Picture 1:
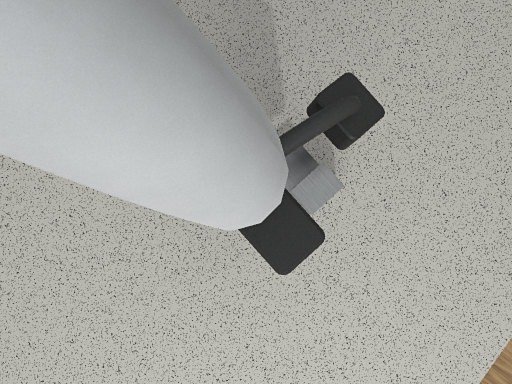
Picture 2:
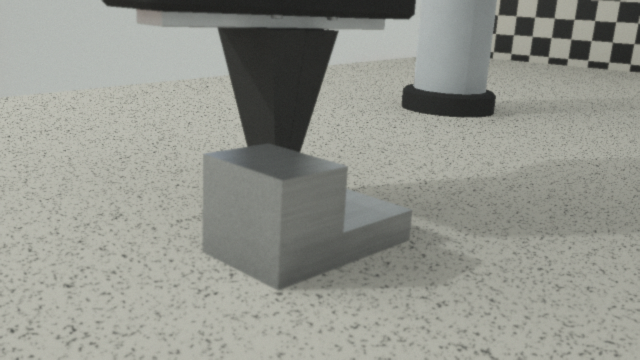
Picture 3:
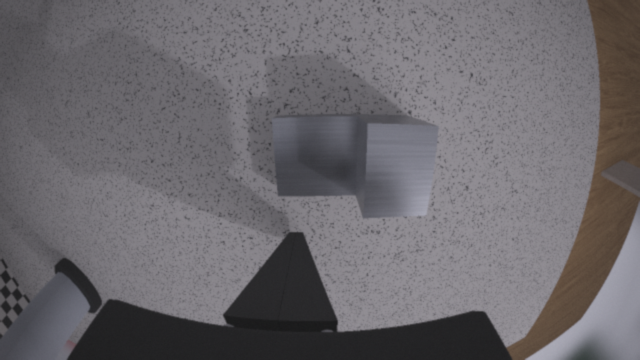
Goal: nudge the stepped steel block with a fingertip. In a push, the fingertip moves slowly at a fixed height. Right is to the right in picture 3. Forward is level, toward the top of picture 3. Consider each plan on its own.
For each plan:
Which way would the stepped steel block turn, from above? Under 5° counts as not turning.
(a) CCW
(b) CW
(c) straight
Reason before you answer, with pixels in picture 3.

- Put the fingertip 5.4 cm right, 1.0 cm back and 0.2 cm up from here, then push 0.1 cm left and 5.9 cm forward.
Center of mass: [364, 158]
Path: [378, 253] to [387, 168]
Looking along the push, its line passes 1.5 cm right of the center of mass.
Pushing on the right turns it counterclockwise.
Answer: a

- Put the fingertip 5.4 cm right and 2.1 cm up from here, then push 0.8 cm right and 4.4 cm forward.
Center of mass: [364, 158]
Path: [388, 261] to [415, 192]
Looking along the push, its line passes 2.7 cm right of the center of mass.
Pushing on the right turns it counterclockwise.
Answer: a

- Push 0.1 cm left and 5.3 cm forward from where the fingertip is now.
Center of mass: [364, 158]
Path: [297, 241] to [291, 161]
Looking along the push, its line passes 3.9 cm left of the center of mass.
Pushing on the left turns it clockwise.
Answer: b
